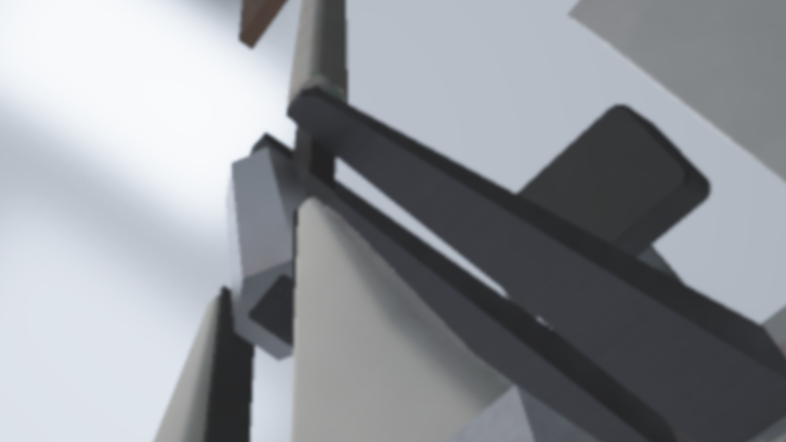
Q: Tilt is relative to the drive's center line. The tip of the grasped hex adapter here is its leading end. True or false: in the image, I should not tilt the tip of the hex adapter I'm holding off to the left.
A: True

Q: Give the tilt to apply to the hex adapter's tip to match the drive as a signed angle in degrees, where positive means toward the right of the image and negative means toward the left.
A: +7°

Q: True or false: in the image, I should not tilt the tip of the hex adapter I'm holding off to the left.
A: True

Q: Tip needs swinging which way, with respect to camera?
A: Toward the camera.

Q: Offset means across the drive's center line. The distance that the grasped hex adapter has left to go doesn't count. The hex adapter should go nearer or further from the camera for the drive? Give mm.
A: Further, 4.4 mm.

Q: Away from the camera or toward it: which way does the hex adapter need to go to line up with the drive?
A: away

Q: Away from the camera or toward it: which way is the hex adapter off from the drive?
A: toward

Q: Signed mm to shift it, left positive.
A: -8.8 mm
